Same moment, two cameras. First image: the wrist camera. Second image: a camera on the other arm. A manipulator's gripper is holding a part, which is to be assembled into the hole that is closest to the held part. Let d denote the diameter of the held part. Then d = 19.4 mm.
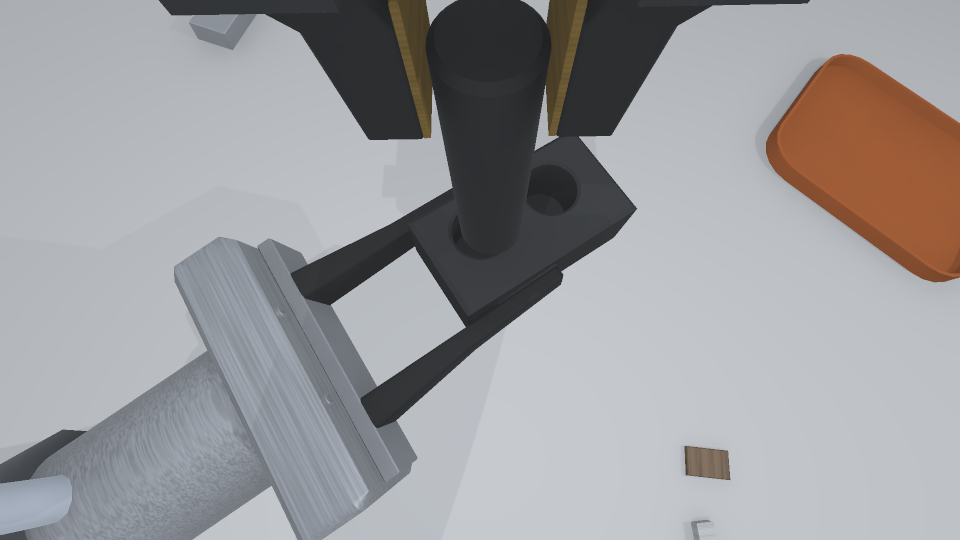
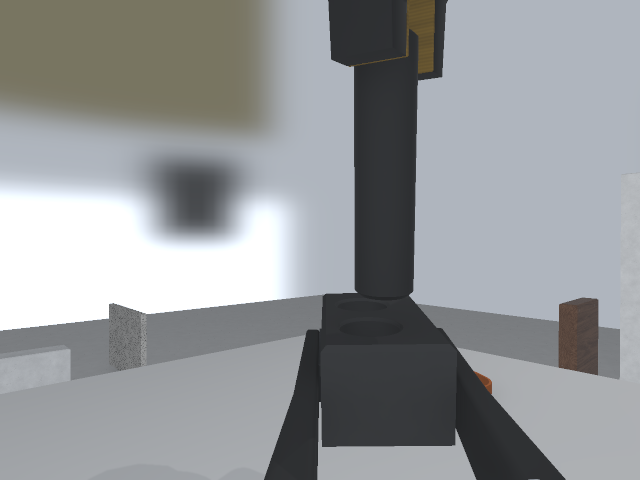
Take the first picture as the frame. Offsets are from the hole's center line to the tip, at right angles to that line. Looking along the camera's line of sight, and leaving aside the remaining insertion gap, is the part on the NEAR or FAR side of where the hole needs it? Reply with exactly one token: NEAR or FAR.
NEAR

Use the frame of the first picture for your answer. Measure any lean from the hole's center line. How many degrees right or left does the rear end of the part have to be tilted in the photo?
2° right.

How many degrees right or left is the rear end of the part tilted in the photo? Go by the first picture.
2° left.

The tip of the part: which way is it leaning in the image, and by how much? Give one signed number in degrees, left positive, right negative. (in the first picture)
-2°

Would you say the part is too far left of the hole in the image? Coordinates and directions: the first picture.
No

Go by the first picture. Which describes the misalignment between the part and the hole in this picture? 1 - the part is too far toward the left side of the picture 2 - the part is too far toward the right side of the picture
2

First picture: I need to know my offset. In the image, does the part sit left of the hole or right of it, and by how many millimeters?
Right of it, 3.6 mm

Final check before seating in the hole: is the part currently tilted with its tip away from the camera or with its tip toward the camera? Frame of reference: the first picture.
It is tilted with its tip 2° away from the camera.

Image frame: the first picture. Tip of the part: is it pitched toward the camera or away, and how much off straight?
Away, 2°
